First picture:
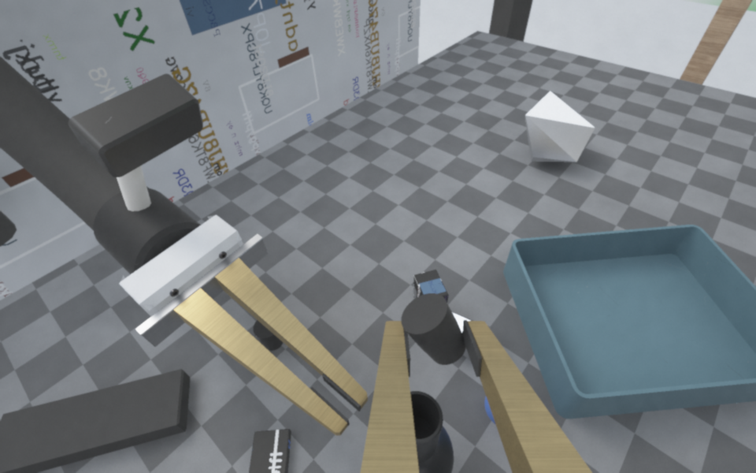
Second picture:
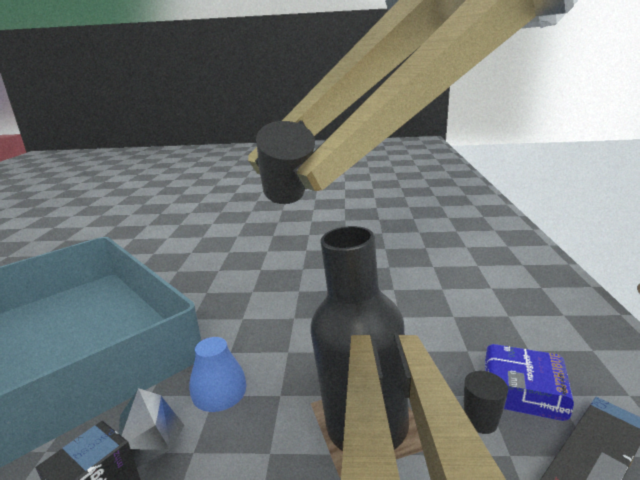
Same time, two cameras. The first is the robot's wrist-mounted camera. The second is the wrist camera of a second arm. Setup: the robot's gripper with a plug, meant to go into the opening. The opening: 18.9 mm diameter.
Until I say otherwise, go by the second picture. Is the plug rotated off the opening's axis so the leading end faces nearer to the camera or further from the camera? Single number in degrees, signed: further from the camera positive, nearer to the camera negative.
28
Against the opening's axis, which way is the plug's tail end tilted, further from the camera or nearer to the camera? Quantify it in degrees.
nearer, 28°
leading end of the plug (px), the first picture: [448, 348]
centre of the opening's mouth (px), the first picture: [417, 415]
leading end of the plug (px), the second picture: [283, 188]
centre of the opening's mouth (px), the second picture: [347, 237]
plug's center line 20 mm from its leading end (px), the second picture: [285, 147]
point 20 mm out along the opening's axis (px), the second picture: [342, 190]
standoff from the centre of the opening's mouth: 23.8 mm
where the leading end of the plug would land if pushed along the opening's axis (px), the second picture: [293, 244]
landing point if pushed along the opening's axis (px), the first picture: [442, 375]
